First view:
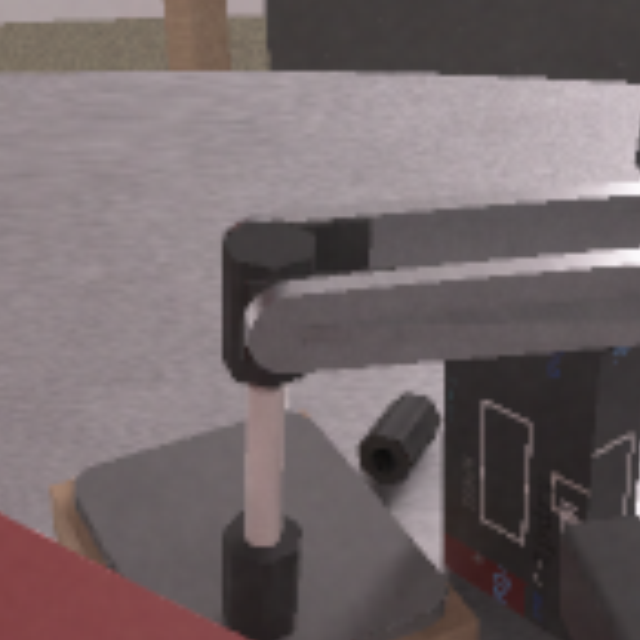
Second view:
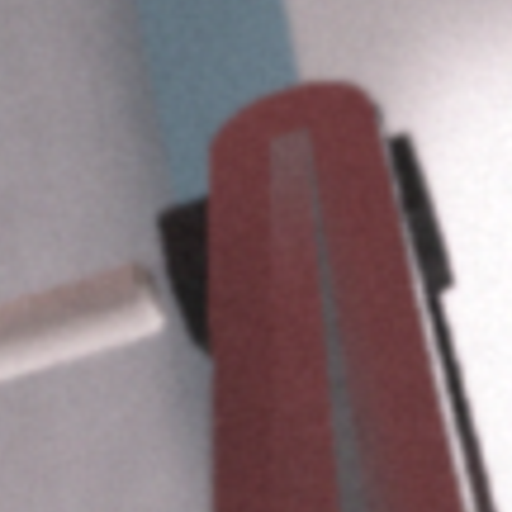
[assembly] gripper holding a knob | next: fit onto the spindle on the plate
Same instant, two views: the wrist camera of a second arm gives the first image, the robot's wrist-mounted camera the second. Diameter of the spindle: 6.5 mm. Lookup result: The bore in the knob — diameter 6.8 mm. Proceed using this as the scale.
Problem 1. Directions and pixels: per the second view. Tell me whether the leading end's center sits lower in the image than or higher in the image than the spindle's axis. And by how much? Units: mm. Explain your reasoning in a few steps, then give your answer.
Leading end at [184, 284], spindle at [155, 293]
Gap along the axis ≈ 2.7 mm
Pushed straight on, it lands at [155, 293]
Its miss has a component of 0.0 px up in the image
Scale that way ≈ 11.45 px/mm
Offset = 0.0 / 11.45 = 0.0 mm
Answer: 0.0 mm
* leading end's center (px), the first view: [266, 363]
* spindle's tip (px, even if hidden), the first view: [266, 376]
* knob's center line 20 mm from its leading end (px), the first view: [269, 255]
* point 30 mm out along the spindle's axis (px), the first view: [270, 214]
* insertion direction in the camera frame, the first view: [-0.03, 0.77, 0.63]
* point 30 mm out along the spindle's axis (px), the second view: [490, 189]
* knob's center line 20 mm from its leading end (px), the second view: [406, 215]
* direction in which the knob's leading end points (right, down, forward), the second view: [-0.93, 0.29, 0.21]
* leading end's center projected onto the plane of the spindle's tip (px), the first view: [266, 376]

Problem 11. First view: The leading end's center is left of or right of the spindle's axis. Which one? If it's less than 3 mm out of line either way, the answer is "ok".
ok

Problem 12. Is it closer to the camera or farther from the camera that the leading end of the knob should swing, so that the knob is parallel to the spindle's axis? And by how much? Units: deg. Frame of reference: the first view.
0°
